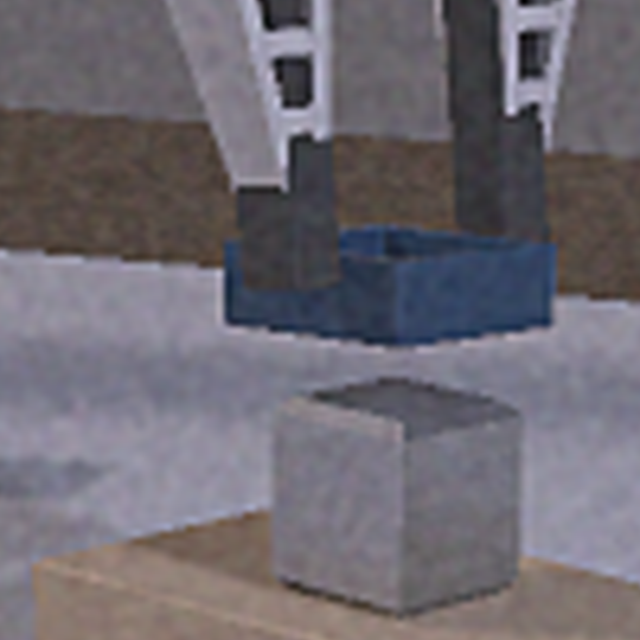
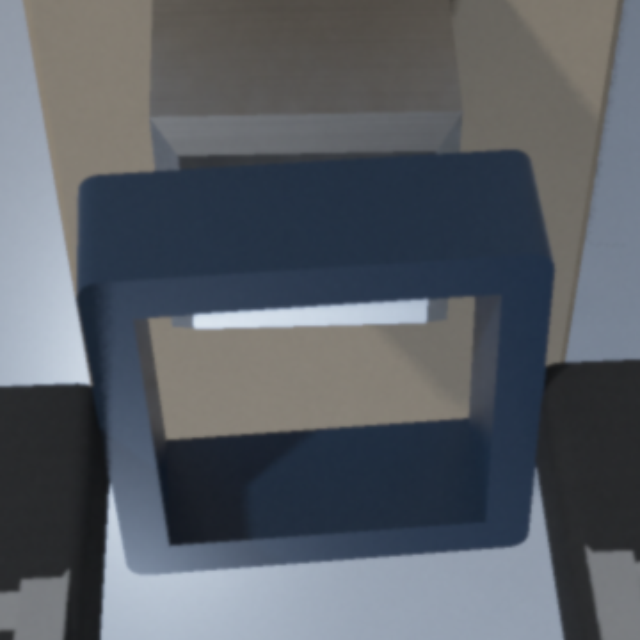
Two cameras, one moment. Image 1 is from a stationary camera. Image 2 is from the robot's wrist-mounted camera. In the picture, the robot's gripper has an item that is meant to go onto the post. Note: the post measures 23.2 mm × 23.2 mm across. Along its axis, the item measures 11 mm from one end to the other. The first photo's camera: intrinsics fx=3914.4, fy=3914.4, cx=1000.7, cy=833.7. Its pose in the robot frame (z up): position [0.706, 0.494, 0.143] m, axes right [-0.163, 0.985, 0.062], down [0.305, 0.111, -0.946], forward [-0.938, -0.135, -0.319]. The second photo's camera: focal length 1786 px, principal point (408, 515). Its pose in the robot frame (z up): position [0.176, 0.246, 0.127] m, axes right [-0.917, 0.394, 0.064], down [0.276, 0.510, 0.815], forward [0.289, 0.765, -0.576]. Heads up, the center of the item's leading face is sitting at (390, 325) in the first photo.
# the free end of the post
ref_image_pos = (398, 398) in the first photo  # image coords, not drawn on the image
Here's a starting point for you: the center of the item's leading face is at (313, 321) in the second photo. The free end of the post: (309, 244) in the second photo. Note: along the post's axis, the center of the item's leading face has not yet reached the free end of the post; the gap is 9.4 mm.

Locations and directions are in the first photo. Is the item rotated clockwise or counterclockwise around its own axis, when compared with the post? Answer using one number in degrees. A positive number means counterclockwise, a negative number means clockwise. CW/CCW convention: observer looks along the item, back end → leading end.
+1
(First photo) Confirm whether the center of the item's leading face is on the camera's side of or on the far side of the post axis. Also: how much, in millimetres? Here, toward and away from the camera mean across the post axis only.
1.0 mm to the far side
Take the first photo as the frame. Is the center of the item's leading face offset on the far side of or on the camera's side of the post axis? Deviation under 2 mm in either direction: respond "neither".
neither
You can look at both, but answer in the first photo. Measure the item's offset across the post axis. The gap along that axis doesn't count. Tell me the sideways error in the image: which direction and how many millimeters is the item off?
Left, 1.1 mm
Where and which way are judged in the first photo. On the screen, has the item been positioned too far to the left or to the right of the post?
It has been positioned too far to the left.
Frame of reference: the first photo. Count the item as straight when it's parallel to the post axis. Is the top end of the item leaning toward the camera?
No
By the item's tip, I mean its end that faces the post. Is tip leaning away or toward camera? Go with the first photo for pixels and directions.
toward
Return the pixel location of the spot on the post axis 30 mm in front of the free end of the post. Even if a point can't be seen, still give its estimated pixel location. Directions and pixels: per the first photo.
(401, 170)
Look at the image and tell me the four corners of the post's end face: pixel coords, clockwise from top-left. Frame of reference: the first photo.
(293, 396), (394, 376), (502, 400), (402, 421)
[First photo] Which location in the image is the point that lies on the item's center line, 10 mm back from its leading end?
(390, 249)
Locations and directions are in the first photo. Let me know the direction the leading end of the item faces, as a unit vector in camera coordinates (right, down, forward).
[-0.04, 0.97, 0.26]
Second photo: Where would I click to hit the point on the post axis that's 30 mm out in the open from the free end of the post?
(323, 560)
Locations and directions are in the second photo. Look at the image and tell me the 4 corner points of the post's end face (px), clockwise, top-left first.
(177, 155), (436, 150), (426, 322), (194, 328)
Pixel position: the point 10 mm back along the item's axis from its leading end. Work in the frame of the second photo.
(323, 420)
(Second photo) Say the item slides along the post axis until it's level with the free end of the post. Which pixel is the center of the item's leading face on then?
(309, 230)
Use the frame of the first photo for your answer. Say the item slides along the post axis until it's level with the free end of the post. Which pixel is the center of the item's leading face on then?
(389, 396)
